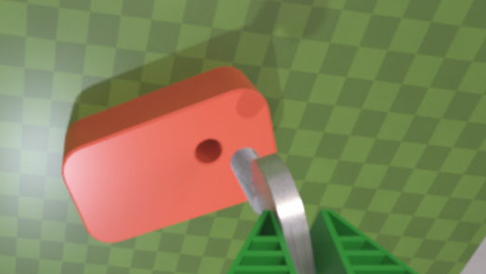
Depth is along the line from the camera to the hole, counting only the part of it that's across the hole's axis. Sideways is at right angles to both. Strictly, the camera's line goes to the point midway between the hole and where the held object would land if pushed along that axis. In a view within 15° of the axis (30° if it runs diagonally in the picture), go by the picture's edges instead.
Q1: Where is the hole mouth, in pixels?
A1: [208, 152]
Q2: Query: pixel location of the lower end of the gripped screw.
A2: [243, 159]
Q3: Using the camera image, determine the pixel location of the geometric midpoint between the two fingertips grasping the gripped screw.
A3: [288, 229]
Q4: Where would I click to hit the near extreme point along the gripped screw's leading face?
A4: [238, 149]
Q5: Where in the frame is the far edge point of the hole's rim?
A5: [214, 162]
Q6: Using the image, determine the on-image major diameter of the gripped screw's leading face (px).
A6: 29 px
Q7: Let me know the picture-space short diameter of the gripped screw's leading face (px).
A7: 23 px
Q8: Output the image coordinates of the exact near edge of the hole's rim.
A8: [203, 141]
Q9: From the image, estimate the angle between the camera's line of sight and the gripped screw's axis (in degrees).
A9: 30°
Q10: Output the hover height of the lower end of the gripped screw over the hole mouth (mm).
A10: 22 mm
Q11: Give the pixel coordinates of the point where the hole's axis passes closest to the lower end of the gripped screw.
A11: [220, 177]
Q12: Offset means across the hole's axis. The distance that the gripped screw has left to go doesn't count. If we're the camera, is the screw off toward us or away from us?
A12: toward us
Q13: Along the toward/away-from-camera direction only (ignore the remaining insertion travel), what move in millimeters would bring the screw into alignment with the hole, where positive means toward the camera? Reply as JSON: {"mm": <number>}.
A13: {"mm": -2}
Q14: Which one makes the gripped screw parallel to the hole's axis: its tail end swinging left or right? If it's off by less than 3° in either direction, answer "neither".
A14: neither
